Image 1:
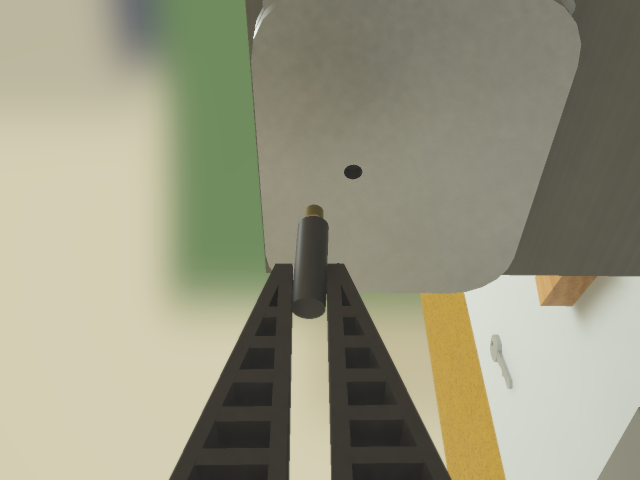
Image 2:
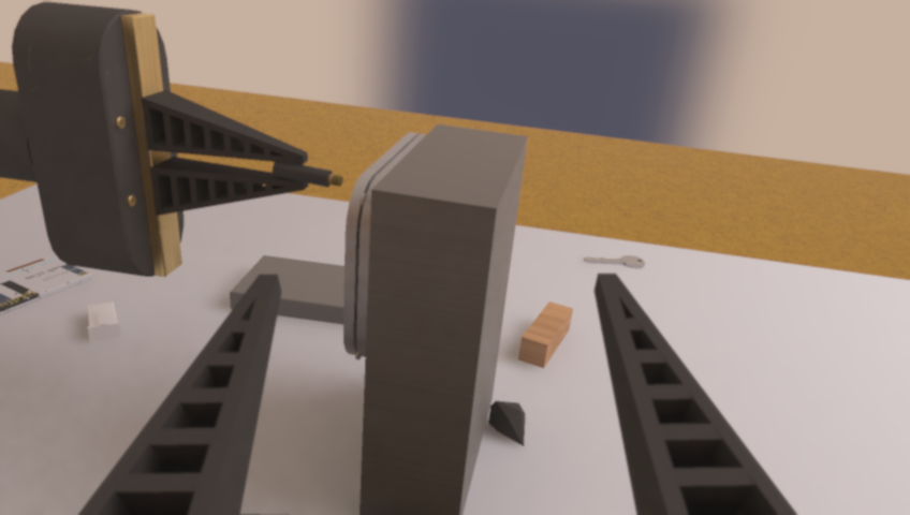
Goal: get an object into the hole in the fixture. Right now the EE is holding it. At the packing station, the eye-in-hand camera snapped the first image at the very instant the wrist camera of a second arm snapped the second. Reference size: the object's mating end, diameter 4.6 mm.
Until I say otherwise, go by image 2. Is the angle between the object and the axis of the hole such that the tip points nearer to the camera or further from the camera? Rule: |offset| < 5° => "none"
none

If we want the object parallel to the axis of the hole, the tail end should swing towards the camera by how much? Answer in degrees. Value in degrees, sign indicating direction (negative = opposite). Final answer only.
1

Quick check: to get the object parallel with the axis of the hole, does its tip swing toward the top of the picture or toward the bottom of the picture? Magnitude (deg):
2° up

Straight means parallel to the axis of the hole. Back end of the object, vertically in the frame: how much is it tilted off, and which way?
2°, up

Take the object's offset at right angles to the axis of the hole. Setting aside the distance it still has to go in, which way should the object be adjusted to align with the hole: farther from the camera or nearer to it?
Farther
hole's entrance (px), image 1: [353, 172]
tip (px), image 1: [314, 211]
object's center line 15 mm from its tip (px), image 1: [311, 256]
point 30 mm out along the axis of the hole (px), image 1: [357, 252]
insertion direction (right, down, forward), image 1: [0.00, -0.71, 0.70]
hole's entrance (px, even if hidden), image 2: [384, 208]
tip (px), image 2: [341, 181]
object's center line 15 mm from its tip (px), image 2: [308, 174]
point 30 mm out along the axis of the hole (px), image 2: [318, 198]
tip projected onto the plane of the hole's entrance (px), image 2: [383, 187]
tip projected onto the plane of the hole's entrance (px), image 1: [315, 163]
